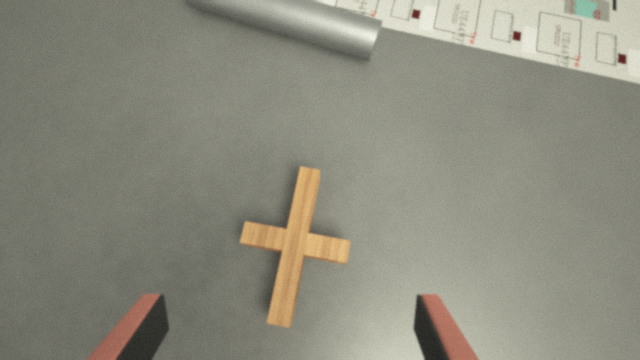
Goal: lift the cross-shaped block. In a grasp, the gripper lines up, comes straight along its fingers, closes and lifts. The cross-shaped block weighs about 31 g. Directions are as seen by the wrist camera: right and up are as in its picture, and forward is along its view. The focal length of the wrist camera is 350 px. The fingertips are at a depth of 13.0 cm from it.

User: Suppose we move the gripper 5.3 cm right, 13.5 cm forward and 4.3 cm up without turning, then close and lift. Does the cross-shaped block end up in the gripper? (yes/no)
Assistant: no

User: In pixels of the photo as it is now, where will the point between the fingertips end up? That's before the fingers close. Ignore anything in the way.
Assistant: (376, 188)
